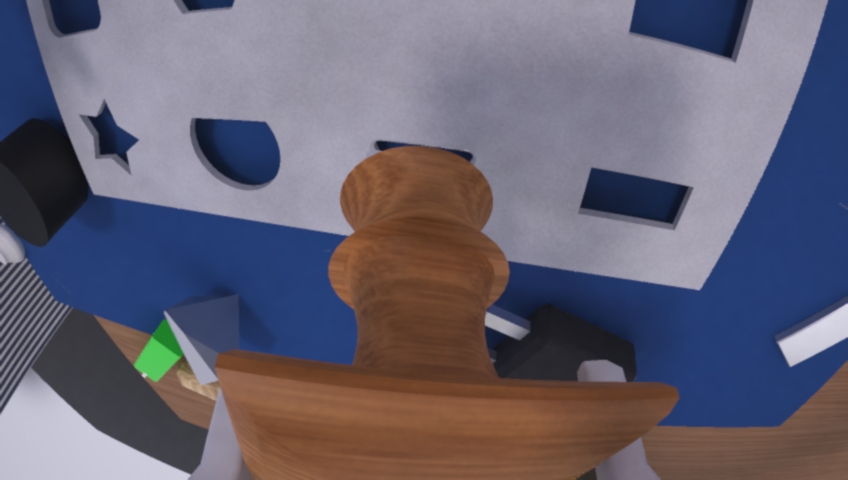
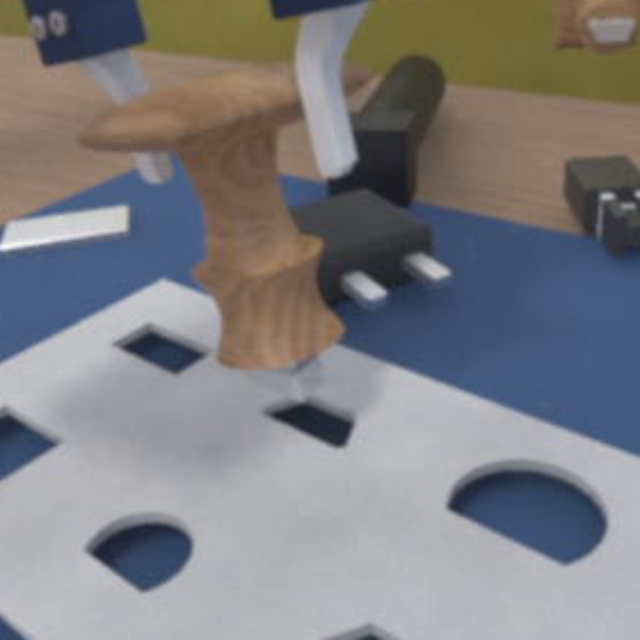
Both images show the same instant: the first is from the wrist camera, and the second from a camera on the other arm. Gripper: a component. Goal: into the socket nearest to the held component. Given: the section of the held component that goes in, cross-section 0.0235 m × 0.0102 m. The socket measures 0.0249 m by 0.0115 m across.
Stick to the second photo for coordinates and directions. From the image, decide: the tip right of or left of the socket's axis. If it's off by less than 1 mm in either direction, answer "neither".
Left
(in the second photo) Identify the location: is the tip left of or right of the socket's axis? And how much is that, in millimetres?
Left, 5 mm
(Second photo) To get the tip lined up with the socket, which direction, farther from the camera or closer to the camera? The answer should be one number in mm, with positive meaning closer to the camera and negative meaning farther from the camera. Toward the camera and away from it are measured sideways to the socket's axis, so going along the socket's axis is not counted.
-3
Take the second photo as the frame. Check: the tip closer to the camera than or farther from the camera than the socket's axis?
Closer
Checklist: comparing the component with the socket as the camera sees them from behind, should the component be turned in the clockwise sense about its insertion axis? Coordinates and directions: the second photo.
No
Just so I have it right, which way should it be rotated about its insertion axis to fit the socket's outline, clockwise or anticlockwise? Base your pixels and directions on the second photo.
Anticlockwise
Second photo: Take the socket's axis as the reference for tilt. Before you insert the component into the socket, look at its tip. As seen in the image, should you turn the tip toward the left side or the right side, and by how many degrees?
The left side, 8 degrees
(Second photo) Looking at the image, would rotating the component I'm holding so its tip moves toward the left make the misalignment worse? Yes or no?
No
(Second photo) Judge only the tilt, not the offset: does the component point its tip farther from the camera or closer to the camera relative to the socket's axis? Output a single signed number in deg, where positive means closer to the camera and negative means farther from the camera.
11
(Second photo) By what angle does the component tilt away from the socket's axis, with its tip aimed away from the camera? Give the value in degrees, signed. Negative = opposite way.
-11
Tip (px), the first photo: (416, 175)
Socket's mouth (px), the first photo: (421, 166)
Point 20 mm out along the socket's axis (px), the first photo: (402, 216)
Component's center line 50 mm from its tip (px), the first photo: (423, 385)
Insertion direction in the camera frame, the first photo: [0.20, -0.66, 0.73]
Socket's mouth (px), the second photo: (314, 415)
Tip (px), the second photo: (290, 382)
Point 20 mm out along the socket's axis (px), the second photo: (307, 342)
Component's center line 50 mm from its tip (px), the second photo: (231, 166)
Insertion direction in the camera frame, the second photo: [0.08, 0.89, 0.46]
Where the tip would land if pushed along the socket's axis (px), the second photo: (295, 425)
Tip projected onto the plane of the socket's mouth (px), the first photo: (426, 148)
